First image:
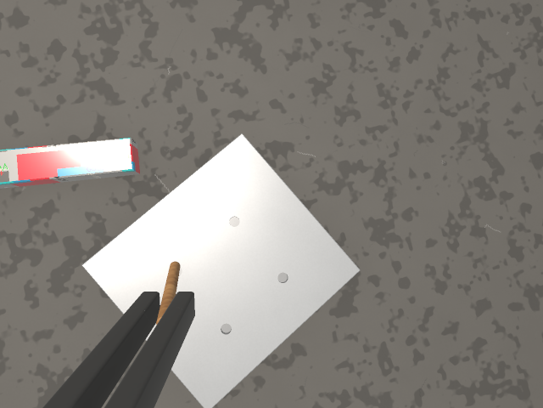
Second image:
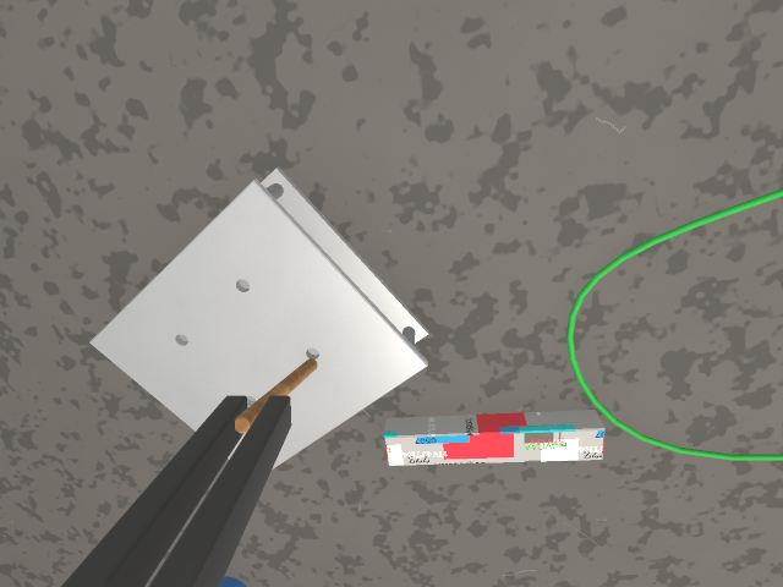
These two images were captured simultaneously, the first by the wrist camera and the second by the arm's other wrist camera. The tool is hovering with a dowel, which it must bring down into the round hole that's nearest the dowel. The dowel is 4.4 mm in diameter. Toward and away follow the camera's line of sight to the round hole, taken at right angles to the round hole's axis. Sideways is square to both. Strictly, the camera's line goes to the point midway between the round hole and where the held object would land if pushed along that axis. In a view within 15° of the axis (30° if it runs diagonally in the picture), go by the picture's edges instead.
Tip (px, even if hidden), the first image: (175, 265)
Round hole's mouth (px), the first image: (176, 271)
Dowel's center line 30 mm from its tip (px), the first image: (169, 295)
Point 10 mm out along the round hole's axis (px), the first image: (172, 273)
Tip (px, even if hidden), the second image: (312, 364)
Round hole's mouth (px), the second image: (312, 353)
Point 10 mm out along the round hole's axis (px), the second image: (305, 369)
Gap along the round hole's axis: 3 mm
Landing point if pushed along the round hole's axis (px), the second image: (313, 360)
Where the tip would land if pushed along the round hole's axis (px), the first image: (176, 265)
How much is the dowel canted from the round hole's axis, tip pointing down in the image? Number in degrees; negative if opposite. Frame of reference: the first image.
-16
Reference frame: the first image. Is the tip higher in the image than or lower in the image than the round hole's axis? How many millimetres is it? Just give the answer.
Higher, 3 mm
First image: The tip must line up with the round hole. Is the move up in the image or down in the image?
Down
